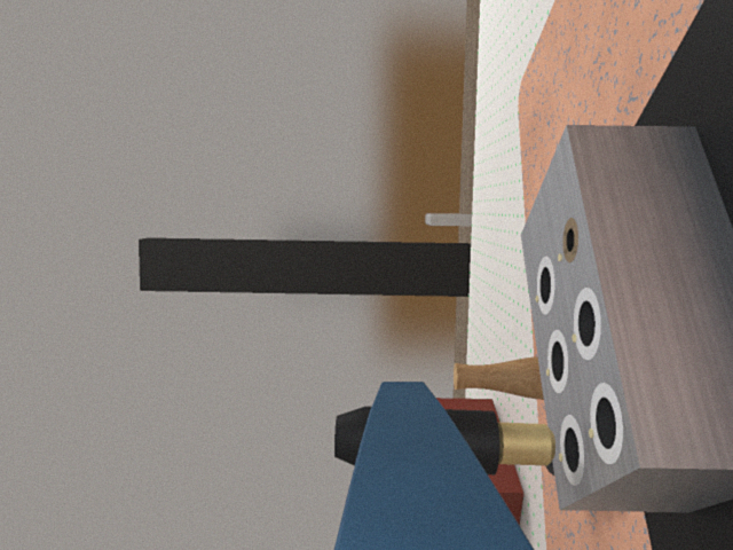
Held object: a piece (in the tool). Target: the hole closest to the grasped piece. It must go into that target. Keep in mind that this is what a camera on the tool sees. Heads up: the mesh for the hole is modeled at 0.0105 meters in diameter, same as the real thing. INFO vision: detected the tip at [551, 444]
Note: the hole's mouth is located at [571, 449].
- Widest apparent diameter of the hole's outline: 45 px
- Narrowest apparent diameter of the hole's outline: 15 px
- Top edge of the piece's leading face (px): [550, 430]
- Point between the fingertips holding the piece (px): [402, 429]
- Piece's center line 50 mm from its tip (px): [343, 436]
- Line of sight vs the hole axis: 71 degrees
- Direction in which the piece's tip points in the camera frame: [1.00, 0.04, -0.01]
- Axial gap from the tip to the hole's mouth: 0.0050 m
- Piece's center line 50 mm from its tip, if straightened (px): [343, 440]
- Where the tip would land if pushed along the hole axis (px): [572, 445]

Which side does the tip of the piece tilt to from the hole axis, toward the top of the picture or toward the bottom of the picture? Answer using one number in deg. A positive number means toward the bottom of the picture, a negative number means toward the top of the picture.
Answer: 1

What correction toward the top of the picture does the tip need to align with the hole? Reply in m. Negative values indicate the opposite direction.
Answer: -0.0010

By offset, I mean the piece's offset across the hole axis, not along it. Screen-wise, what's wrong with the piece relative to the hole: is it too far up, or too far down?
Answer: It's too far up on the screen.
